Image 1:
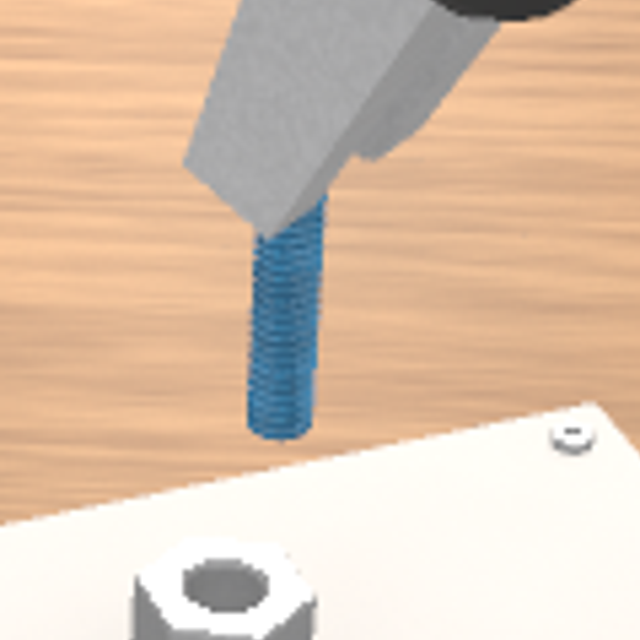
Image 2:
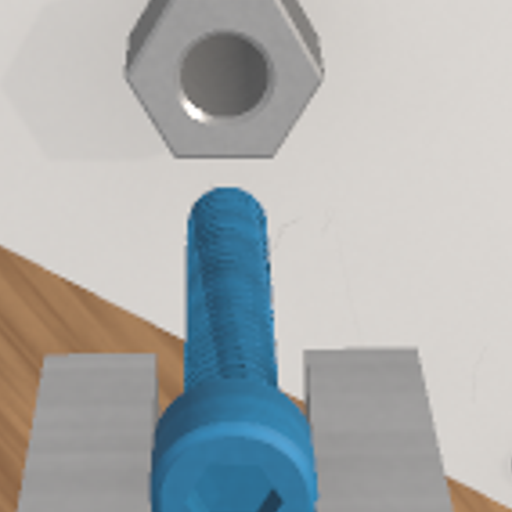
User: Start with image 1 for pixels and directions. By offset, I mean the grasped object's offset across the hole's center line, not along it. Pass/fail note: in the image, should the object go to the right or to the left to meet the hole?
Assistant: To the left
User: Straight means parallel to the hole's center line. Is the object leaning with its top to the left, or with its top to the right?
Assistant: Top to the left
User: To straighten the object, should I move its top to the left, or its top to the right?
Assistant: Top to the right
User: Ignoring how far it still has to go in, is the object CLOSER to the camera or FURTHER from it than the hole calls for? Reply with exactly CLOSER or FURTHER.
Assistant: CLOSER
